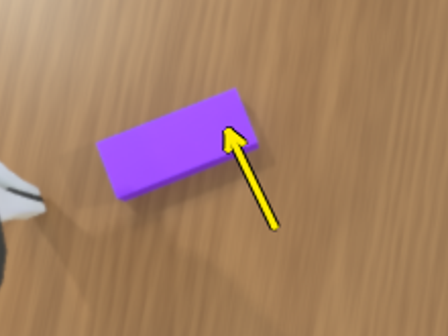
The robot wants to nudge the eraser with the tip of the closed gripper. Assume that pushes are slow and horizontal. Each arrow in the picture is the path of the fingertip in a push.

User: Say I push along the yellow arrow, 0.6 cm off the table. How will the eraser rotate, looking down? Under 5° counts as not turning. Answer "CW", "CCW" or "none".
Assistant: CCW
